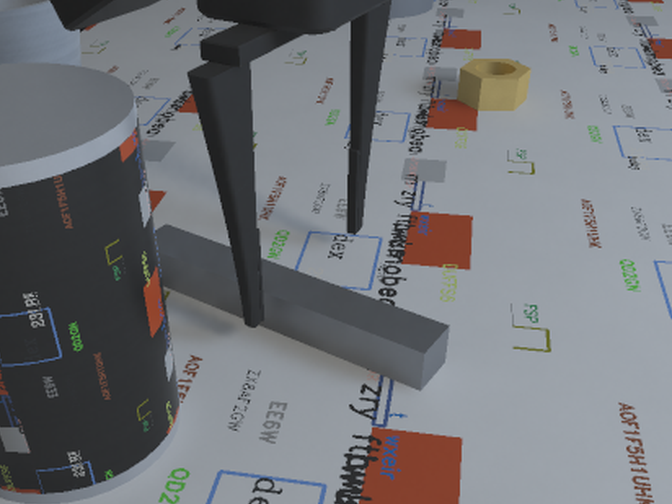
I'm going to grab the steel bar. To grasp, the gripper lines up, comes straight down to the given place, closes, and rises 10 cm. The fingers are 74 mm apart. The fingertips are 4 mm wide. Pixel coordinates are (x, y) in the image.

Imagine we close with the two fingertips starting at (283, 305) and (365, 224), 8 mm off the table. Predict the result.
A finger hits the steel bar on the way in.
